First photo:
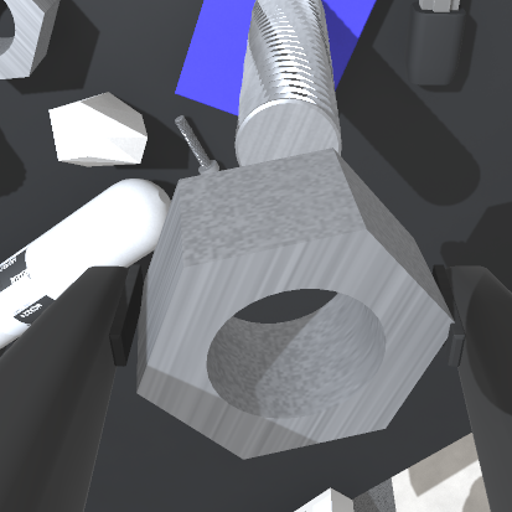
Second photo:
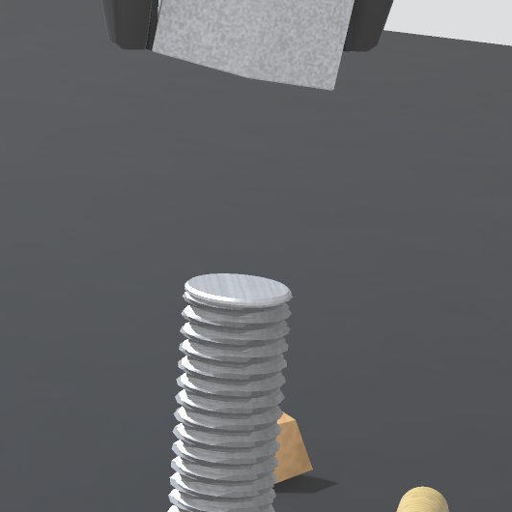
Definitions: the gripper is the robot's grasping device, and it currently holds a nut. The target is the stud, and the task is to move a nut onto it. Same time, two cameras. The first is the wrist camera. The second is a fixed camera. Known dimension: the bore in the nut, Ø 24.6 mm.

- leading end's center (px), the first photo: (276, 266)
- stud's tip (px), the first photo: (288, 150)
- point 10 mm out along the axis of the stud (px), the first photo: (288, 172)
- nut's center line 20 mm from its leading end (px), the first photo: (297, 356)
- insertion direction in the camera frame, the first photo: [0.00, -0.59, 0.81]
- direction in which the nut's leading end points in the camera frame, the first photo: [-0.15, -0.61, 0.78]
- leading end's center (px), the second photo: (238, 64)
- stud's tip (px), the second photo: (238, 286)
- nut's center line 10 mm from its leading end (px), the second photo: (248, 17)
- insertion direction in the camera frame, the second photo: [-0.08, 0.96, 0.28]
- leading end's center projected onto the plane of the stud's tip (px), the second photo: (222, 281)
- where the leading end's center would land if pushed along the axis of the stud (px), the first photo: (279, 132)
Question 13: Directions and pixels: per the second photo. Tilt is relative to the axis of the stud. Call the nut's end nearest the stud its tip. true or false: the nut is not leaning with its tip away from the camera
true
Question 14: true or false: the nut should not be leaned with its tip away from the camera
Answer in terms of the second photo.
false
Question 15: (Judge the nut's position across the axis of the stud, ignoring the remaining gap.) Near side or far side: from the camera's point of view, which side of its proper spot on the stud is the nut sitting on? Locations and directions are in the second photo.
Far side
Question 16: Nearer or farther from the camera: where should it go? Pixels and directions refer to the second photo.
nearer
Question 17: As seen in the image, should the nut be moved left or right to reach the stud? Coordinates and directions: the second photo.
Right
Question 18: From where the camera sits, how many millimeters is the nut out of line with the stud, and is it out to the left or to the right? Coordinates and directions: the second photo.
3.5 mm, to the left
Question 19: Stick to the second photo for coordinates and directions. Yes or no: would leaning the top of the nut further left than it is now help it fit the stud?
yes
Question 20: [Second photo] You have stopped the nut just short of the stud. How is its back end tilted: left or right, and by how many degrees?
Right, 8°
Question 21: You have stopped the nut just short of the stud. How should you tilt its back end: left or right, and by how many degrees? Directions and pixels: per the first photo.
Left, 9°
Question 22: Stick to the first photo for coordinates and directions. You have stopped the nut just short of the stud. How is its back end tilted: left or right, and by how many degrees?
Right, 9°
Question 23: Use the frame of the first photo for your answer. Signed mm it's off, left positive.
1.9 mm
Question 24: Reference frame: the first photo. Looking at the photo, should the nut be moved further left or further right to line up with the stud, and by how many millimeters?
Further right, 1.9 mm
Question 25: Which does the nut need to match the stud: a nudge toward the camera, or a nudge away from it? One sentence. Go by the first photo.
It needs a nudge away from the camera.
